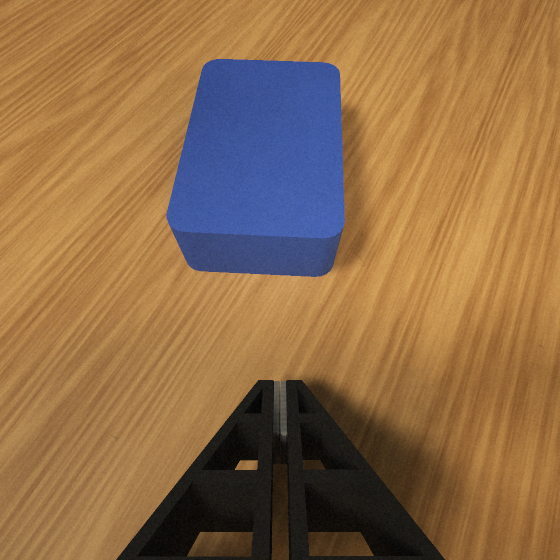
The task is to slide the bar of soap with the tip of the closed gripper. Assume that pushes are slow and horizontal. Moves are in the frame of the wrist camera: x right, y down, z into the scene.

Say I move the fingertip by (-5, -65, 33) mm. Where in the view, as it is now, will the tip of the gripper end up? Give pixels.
(266, 194)

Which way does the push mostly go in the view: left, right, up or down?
up

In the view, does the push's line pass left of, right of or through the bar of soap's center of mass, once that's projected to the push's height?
Through it

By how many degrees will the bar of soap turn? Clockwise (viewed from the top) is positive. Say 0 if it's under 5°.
0
